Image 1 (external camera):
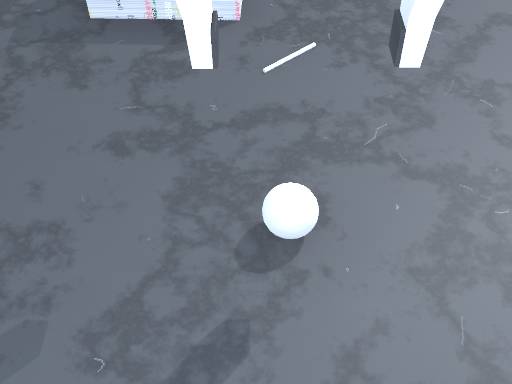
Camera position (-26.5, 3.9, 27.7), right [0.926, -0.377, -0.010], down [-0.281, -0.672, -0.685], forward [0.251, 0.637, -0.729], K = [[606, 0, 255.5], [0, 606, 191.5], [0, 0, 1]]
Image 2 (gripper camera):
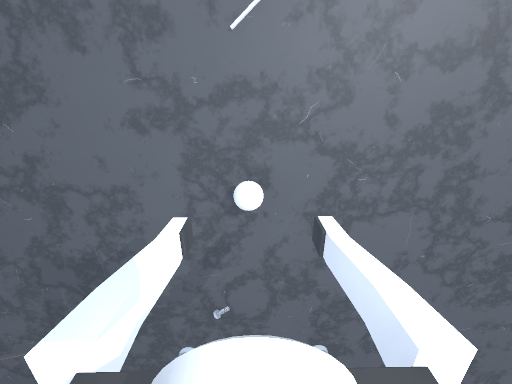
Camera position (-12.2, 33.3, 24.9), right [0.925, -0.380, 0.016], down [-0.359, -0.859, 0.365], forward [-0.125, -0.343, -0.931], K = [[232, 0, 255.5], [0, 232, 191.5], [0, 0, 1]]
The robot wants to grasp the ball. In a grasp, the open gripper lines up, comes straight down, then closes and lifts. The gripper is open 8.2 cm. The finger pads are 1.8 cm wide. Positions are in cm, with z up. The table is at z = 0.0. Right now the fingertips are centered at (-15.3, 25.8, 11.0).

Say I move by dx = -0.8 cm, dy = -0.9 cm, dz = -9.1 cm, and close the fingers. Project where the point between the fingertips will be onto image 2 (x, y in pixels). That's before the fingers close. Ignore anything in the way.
(248, 193)

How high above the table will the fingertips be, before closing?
1.9 cm

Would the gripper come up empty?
No.
